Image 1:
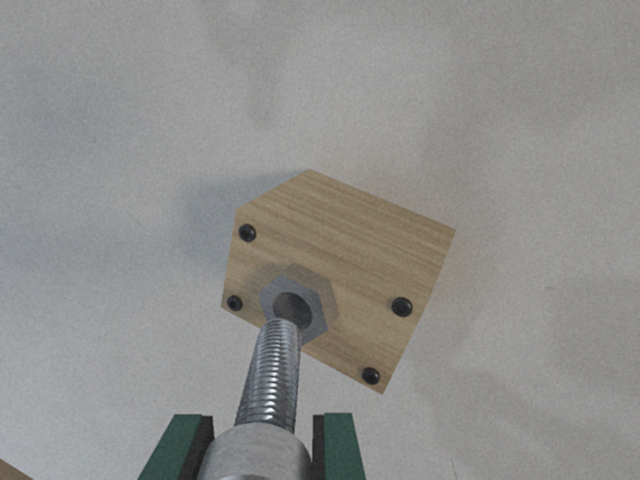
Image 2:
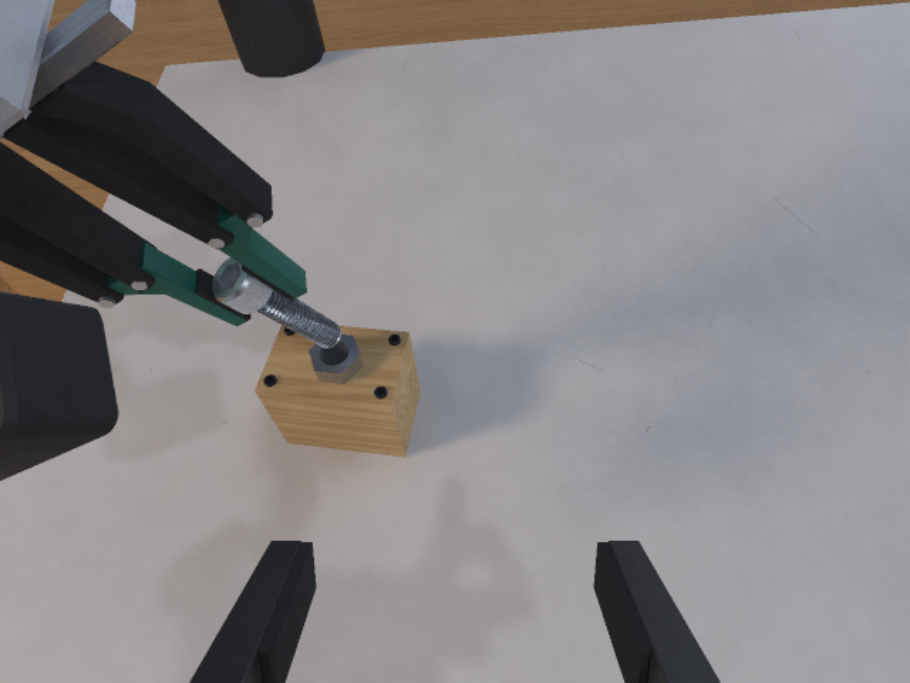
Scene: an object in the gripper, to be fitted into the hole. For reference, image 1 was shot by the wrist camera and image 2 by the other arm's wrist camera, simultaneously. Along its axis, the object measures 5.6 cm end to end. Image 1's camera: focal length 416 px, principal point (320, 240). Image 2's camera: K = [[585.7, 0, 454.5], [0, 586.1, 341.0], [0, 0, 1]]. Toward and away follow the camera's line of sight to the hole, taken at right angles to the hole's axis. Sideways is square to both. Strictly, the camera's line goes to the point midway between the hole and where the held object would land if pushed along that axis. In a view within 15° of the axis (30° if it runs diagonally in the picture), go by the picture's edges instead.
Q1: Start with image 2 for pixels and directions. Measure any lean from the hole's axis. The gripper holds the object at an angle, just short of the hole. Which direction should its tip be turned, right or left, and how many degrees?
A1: Left, 26 degrees

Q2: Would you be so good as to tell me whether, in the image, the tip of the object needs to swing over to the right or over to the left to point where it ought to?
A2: It needs to swing 26° over to the left.

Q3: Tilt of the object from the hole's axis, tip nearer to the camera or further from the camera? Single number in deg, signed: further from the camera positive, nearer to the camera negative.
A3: 1

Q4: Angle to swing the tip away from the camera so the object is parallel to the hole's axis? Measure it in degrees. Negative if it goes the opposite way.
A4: -1

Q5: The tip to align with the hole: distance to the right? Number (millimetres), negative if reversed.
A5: -1.1

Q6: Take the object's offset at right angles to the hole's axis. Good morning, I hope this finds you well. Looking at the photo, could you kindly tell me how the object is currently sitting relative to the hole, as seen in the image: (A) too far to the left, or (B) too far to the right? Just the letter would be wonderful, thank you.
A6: B

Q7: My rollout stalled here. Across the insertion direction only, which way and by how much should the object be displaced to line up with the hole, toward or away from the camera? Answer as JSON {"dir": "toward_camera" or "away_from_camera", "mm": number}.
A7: {"dir": "toward_camera", "mm": 3.5}
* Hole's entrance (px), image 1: (292, 311)
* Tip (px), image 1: (280, 336)
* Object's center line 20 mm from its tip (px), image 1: (272, 381)
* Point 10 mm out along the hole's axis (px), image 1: (274, 331)
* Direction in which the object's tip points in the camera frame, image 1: [-0.01, -0.28, 0.96]
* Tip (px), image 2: (330, 336)
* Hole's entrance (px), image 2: (334, 353)
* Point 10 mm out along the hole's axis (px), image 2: (329, 339)
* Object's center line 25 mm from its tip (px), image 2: (290, 312)
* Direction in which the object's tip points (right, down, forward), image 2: [0.44, 0.36, 0.82]
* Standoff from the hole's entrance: 7.2 mm
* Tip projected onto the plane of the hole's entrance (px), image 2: (334, 346)
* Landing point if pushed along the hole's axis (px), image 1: (292, 322)

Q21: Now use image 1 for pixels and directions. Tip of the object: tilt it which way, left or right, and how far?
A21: 15° to the right

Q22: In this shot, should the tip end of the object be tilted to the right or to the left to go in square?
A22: It should be tilted to the right.
